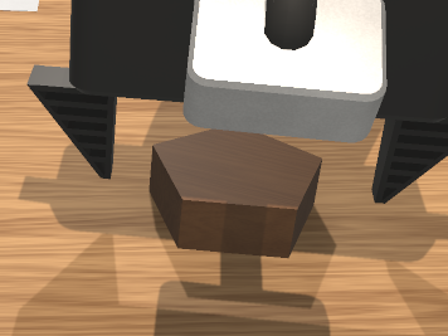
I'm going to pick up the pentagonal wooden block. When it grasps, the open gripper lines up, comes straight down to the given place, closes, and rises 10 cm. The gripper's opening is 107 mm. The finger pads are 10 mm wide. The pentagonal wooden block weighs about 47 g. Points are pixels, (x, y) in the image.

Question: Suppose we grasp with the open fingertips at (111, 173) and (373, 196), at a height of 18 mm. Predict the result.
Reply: It's held firmly, and lifts cleanly.
